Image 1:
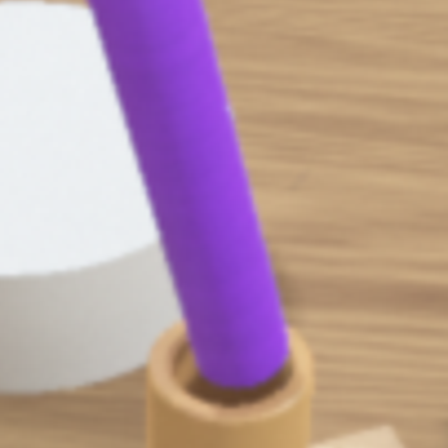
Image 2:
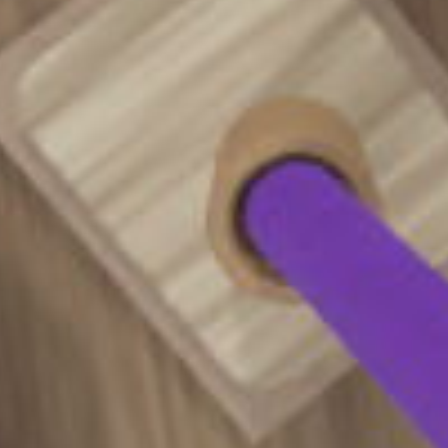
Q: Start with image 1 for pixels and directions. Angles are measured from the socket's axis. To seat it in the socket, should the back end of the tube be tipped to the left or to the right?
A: right

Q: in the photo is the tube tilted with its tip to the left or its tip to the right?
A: right

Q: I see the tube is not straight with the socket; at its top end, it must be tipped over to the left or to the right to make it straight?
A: It must be tipped to the right.

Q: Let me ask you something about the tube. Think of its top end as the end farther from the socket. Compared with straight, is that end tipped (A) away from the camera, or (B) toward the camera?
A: B

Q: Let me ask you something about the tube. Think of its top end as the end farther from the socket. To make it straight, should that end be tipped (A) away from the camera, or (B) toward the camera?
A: A

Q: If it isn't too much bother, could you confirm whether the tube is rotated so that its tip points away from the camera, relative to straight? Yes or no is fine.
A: Yes

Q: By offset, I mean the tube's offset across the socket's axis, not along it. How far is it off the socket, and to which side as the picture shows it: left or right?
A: 1.2 mm to the right

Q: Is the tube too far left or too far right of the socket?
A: right
